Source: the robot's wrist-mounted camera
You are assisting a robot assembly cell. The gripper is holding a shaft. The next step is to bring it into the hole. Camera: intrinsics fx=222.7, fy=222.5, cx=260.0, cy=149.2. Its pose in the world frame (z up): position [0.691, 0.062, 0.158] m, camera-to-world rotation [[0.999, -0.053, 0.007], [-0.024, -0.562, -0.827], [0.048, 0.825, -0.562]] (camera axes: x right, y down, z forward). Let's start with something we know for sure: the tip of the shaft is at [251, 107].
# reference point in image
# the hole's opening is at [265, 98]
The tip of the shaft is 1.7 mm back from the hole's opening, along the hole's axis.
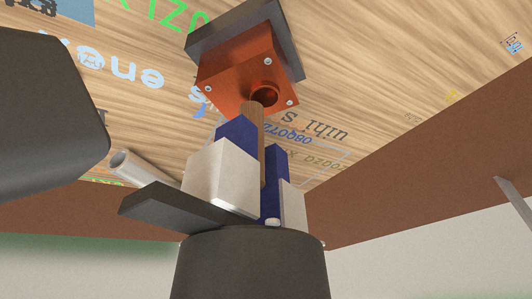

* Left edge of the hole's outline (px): [251, 98]
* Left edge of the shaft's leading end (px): [241, 108]
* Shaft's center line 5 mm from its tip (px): [251, 113]
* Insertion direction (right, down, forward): [-0.05, -0.83, 0.56]
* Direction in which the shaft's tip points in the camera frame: [0.00, -0.84, 0.54]
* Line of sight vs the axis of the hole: 43°
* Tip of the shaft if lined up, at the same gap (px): [265, 100]
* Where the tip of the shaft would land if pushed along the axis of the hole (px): [251, 105]

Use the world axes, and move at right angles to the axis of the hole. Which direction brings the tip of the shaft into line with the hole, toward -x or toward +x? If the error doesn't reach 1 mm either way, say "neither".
+x

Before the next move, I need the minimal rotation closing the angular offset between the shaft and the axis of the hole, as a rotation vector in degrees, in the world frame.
[-1, 3, 0]

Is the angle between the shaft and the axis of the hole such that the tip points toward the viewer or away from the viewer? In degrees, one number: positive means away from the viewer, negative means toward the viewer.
-1

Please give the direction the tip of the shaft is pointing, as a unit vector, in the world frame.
[0.05, 0.02, -1.00]

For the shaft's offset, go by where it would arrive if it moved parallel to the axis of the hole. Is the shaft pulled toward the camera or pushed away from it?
pushed

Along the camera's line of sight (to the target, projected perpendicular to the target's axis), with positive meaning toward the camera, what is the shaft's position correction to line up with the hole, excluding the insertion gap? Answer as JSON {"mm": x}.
{"mm": 5.8}

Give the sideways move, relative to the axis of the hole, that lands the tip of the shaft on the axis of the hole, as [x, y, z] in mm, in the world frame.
[8.8, 5.9, 0.0]
